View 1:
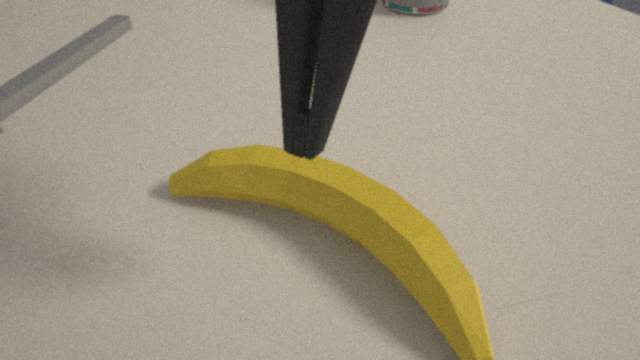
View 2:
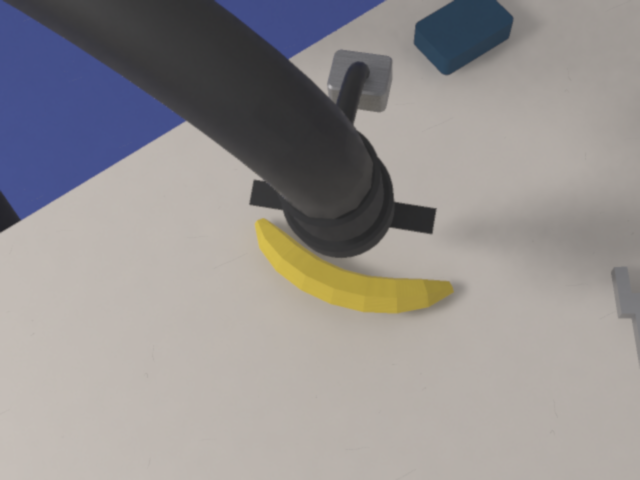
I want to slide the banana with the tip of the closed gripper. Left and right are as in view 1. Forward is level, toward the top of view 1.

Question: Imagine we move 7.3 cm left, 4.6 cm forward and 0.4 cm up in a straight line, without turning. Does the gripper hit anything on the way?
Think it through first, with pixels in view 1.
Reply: Path of the gripper's tip: (303, 153) to (139, 78)
Height above the table: 6.7 cm to 7.0 cm
Nothing is in the way.
Answer: No.
